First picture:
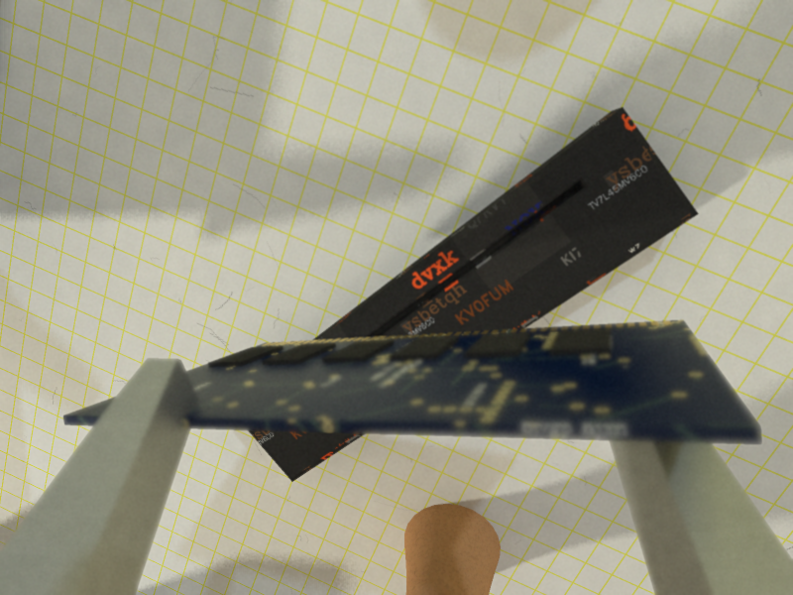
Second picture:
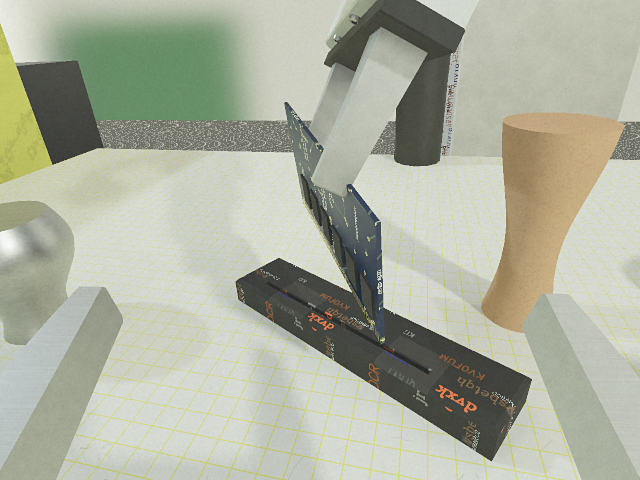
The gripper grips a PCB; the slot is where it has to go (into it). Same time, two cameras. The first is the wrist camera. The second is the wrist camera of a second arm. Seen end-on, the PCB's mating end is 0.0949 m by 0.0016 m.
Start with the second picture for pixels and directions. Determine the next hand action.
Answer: Swing the PCB's tail end 5° right and 13° away from the camera, pivoting on its leading end. Roll it 29° counterclockwise, as seen from its tail end. Move the PCB 0.9 mm left and 5.4 mm towards the camera. Then push it straight in.
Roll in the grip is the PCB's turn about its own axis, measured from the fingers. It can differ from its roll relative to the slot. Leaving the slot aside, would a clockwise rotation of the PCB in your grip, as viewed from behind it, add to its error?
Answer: No
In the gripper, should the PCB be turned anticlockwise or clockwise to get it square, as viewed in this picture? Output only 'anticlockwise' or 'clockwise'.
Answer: clockwise
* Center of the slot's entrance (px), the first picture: (432, 293)
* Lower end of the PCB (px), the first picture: (440, 336)
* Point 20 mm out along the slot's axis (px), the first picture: (423, 315)
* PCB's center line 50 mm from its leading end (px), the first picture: (328, 415)
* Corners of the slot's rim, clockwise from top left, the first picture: (312, 377), (573, 185), (578, 192), (316, 383)
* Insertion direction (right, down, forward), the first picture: [0.18, -0.27, 0.95]
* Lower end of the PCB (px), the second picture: (335, 258)
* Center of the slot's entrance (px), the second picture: (335, 319)
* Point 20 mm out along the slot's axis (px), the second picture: (334, 283)
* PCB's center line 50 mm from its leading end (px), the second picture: (321, 156)
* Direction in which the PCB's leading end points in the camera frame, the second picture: [0.13, 0.75, 0.65]
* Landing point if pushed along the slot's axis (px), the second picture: (337, 312)
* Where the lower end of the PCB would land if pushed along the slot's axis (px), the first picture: (451, 300)
